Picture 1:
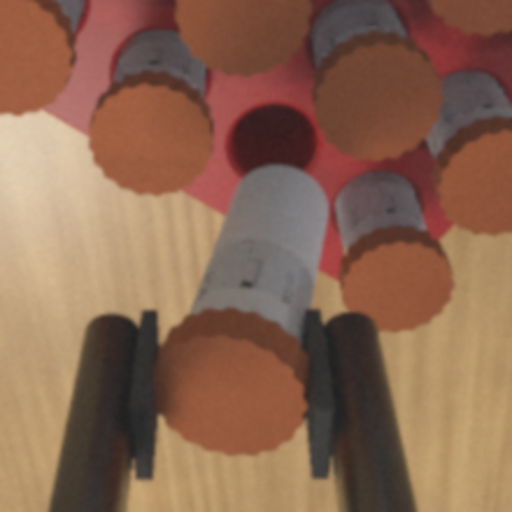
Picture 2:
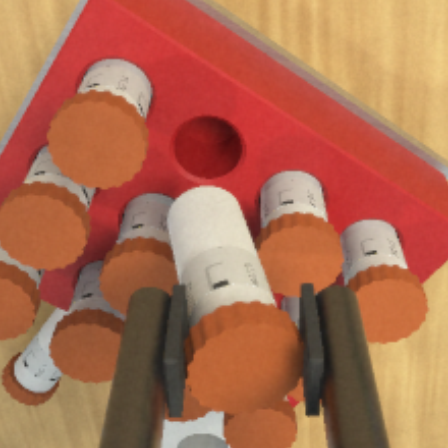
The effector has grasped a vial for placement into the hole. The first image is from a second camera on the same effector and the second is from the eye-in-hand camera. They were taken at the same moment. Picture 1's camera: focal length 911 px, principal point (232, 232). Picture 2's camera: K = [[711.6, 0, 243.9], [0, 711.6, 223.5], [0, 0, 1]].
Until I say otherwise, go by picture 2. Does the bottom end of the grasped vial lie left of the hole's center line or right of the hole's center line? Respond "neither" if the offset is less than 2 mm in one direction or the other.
neither
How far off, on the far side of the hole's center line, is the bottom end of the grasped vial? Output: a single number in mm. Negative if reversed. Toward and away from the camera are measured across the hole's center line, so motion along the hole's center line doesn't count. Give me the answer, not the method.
2.6
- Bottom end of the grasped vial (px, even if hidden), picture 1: (280, 205)
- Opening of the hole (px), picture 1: (273, 146)
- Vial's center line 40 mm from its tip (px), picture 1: (240, 350)
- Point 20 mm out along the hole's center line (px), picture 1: (278, 196)
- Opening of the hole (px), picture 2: (207, 150)
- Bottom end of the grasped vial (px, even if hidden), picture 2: (203, 216)
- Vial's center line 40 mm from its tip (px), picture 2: (236, 332)
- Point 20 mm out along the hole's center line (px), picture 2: (204, 190)
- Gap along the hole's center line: 27.3 mm
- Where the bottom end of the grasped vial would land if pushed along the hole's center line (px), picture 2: (208, 159)
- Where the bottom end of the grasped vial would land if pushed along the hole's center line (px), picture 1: (274, 134)
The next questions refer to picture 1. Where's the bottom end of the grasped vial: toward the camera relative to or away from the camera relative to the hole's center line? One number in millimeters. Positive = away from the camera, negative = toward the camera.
-2.6
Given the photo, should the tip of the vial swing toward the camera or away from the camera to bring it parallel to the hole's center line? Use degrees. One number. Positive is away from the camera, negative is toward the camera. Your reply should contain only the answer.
-1
